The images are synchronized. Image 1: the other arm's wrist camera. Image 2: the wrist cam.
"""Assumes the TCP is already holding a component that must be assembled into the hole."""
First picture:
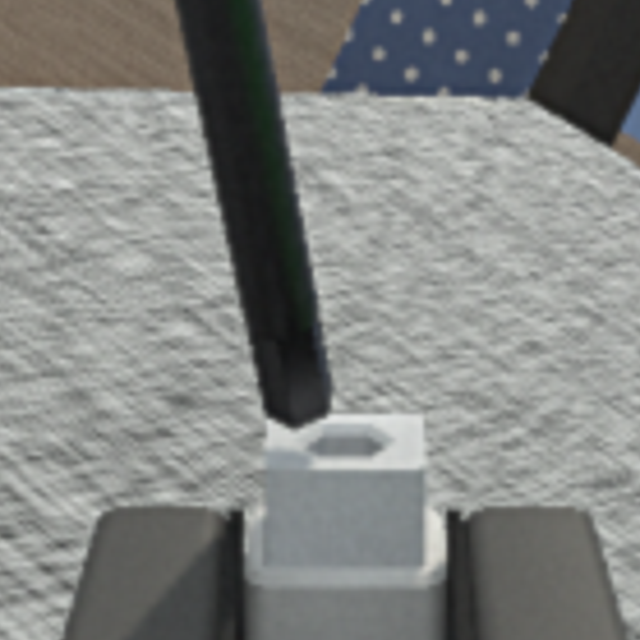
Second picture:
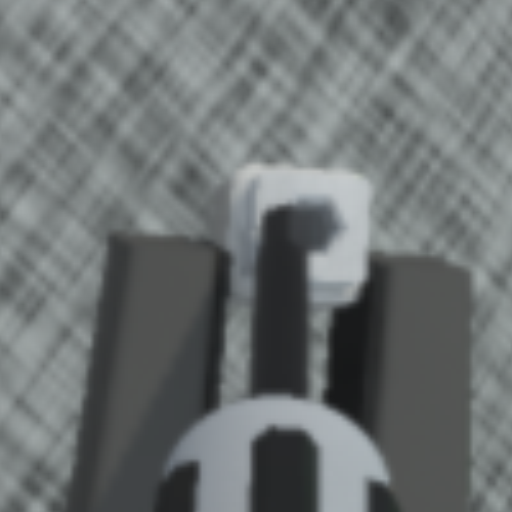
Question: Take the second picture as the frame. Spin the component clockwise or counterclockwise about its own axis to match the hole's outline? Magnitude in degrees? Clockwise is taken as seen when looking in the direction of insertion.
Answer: 23° clockwise
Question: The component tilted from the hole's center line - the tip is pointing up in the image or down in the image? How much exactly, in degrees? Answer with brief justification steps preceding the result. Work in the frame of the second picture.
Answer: Tip at [284, 225]
50 mm back along its center line: [276, 463]
If it were straight, that would be at [380, 172]
The difference has a component of 287.6 px down in the image
At about 12.25 px/mm, that's 287.6 / 12.25 = 23.5 mm
Its rear end leans asin(23.5 / 50) = 28° that way, so its tip points up in the image
Final answer: 28° up
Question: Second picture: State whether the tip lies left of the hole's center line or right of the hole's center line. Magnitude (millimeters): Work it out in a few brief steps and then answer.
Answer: Tip at [284, 225], hole at [311, 226]
Gap along the axis ≈ 2.9 mm
Pushed straight in, it lands at [279, 228]
Its miss has a component of 32.3 px left
Scale that way ≈ 9.78 px/mm
Offset = 32.3 / 9.78 = 3.3 mm
Final answer: 3.3 mm left
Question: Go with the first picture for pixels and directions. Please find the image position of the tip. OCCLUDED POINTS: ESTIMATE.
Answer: [299, 404]
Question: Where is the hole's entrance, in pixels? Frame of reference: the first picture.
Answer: [345, 440]
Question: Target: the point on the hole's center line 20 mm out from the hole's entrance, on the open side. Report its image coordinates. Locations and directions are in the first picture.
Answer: [345, 174]
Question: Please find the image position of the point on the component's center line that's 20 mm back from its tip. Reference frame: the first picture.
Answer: [260, 211]
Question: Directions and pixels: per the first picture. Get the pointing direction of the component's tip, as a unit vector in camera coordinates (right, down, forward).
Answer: [0.12, 0.78, 0.61]
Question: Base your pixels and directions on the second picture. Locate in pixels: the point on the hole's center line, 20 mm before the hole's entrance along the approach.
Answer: [347, 208]
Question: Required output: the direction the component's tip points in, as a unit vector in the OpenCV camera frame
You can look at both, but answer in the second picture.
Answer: [0.02, -0.28, 0.96]
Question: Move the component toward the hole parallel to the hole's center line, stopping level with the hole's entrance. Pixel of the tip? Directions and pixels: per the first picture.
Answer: [300, 442]
